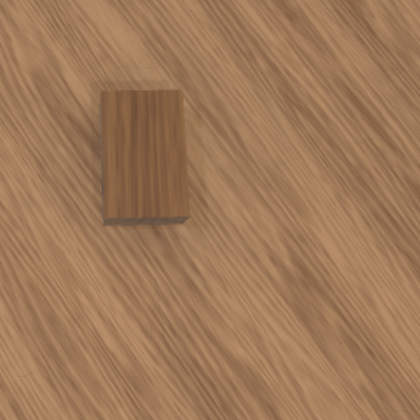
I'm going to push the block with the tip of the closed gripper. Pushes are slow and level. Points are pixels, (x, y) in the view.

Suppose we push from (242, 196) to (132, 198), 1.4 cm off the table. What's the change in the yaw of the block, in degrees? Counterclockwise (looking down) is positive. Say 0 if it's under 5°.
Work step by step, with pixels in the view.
In the view, it goes mostly left.
The center of mass is at (142, 158).
The push's line passes below the center of mass.
Pushing left, below the center of mass, turns it clockwise.
Answer: -42
